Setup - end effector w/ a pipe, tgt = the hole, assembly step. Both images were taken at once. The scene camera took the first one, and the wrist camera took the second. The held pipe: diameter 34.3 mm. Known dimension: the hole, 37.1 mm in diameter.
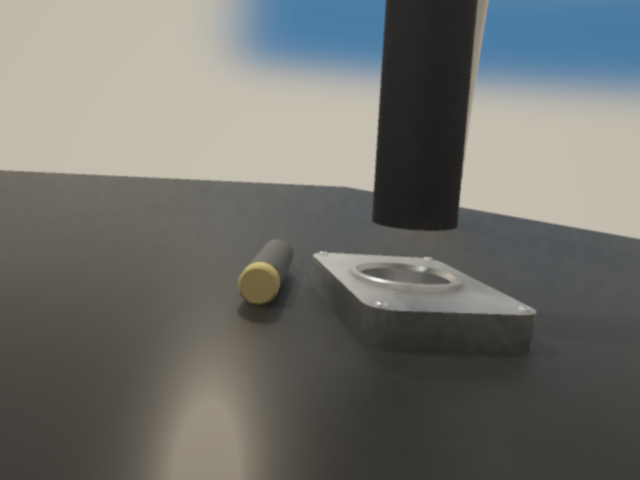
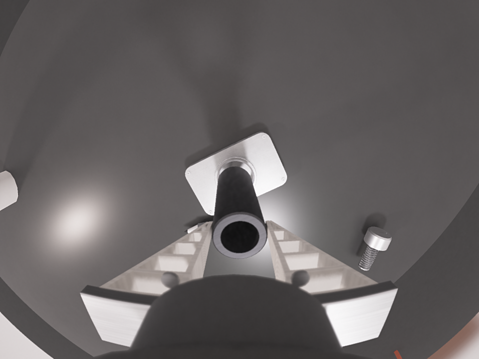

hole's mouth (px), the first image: x=405, y=272
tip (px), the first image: x=414, y=223
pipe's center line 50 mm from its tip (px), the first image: x=423, y=96
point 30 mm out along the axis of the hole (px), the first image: x=413, y=199
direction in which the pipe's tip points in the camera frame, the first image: [-0.05, 0.98, 0.19]
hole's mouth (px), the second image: x=235, y=178
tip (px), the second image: x=234, y=182
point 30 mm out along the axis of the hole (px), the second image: x=235, y=187
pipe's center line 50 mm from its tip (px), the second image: x=236, y=203
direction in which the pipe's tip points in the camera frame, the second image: [-0.05, -0.32, 0.95]
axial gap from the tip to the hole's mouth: 20.6 mm
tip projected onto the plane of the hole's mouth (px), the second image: x=235, y=177
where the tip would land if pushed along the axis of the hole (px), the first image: x=408, y=272
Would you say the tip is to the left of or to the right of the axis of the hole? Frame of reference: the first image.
right
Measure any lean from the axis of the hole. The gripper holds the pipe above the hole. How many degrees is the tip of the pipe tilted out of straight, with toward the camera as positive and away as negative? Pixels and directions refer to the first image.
-3°
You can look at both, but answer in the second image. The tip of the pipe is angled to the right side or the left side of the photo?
It is angled to the left side.
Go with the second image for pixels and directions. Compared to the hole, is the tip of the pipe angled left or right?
Left.
